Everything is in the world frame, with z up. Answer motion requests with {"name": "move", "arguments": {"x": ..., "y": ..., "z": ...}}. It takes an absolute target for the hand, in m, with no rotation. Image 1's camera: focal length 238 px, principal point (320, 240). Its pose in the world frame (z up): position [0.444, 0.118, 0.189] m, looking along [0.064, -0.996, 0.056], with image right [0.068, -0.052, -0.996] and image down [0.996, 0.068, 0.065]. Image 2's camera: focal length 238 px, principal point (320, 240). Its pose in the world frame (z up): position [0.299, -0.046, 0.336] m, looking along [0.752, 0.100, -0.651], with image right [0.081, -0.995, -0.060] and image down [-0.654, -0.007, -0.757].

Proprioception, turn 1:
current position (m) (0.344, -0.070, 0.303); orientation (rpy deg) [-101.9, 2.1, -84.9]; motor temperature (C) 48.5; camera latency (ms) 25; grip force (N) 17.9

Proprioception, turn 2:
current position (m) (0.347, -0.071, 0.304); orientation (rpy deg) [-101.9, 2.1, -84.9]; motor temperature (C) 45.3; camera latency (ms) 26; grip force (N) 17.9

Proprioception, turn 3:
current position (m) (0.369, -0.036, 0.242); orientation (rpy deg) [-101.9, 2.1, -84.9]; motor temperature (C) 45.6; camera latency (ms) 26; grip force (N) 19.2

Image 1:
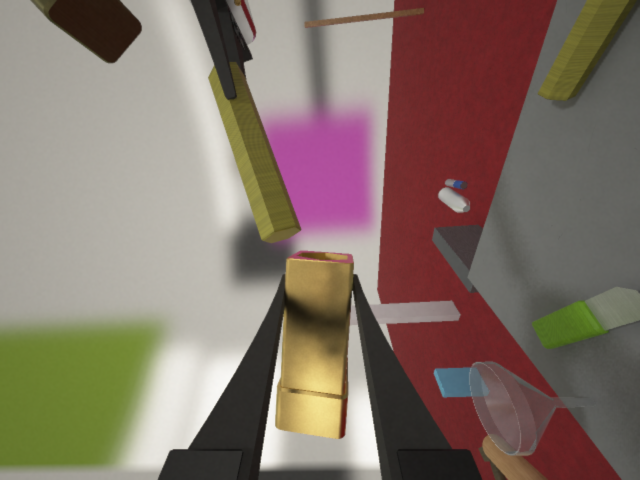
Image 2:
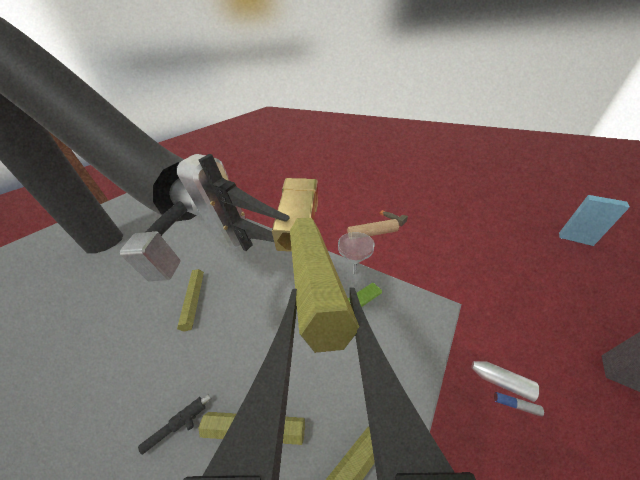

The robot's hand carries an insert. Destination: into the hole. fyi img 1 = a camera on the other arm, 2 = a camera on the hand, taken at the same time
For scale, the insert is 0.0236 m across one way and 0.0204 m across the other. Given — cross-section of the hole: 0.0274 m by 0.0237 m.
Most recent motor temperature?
45.6 C
